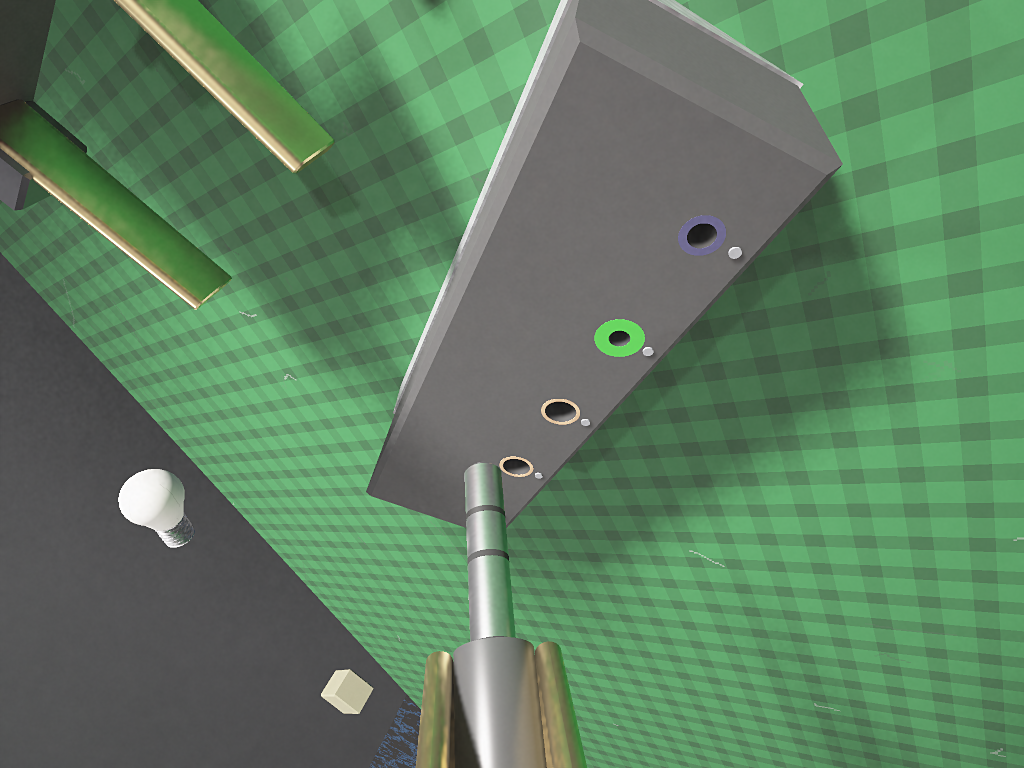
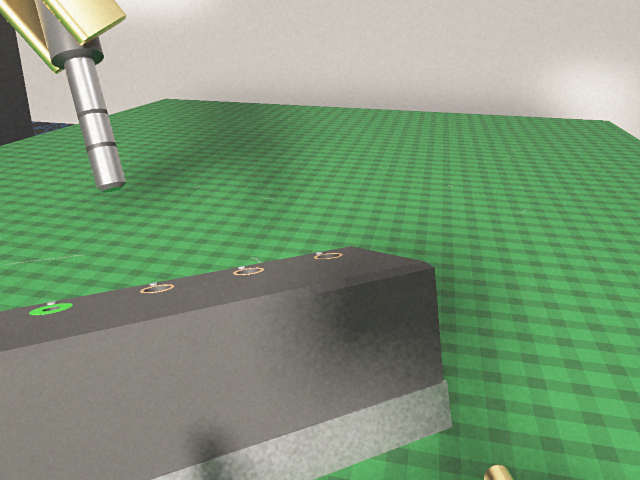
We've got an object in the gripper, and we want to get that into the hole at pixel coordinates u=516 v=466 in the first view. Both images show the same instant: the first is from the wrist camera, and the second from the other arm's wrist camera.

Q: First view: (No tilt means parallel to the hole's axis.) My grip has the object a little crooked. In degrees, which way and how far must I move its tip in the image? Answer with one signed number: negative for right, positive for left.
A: -12.9°
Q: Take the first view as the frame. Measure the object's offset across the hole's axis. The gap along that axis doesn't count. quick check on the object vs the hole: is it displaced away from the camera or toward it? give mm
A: toward the camera, 37 mm
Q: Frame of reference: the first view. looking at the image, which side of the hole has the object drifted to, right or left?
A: left
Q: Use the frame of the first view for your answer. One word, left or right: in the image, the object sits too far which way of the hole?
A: left
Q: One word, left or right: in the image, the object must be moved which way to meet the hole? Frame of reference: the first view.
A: right
